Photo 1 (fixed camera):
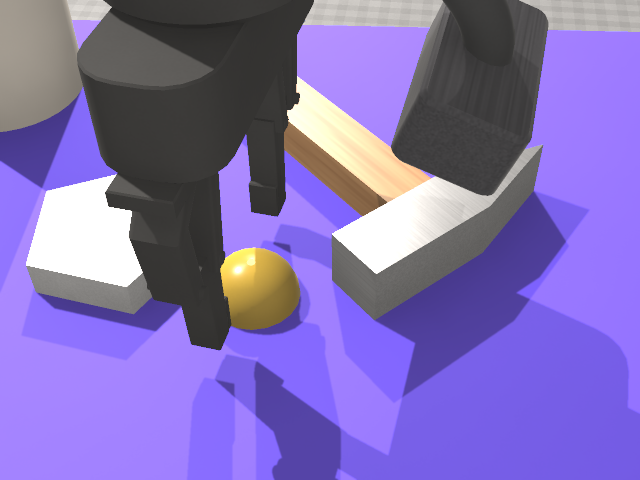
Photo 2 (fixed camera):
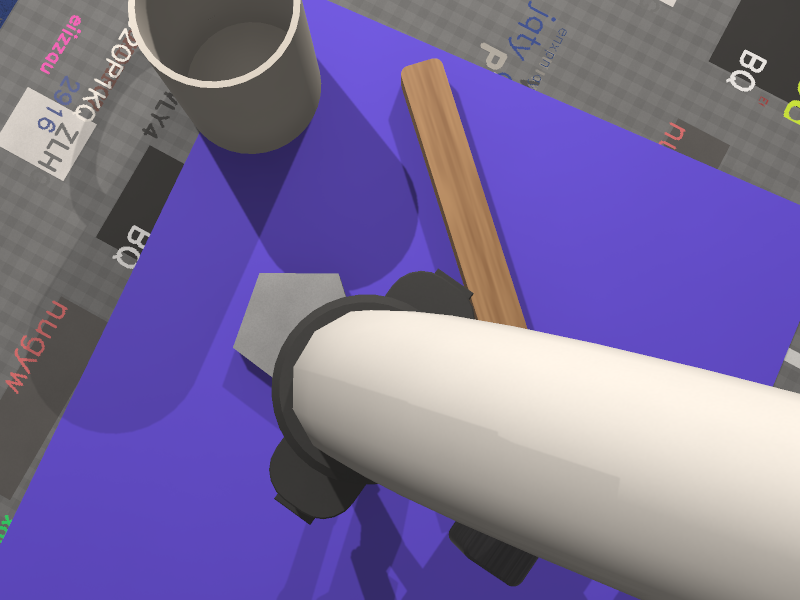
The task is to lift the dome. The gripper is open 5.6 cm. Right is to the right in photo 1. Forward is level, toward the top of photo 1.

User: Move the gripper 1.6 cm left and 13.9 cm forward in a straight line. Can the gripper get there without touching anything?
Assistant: No
